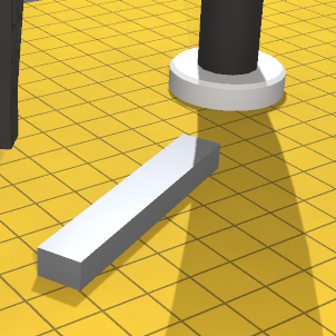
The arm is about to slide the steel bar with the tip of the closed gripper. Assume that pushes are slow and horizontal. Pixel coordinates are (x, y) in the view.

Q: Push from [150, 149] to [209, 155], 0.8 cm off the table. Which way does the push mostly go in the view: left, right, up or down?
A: right

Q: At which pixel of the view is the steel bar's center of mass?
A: [137, 203]

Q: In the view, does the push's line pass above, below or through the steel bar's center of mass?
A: Above it

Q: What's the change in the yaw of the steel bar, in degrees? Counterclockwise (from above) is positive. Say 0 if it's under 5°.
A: -15
